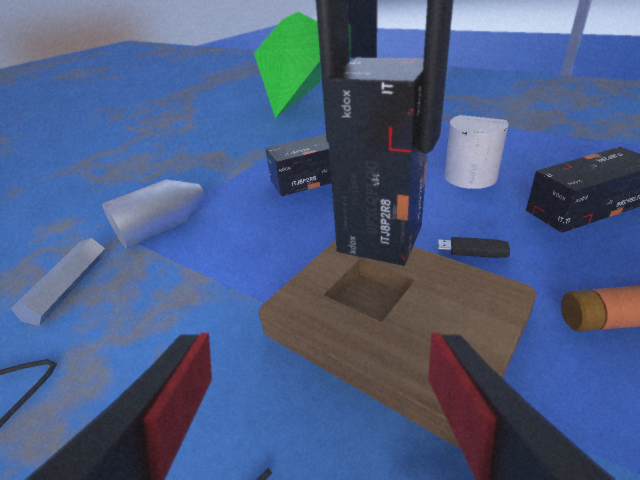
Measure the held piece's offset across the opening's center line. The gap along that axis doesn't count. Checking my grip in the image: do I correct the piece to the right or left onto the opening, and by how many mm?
Left, 5 mm
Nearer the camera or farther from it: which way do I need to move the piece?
Farther from it.
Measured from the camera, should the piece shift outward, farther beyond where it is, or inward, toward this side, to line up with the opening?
Outward
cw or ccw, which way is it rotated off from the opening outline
ccw
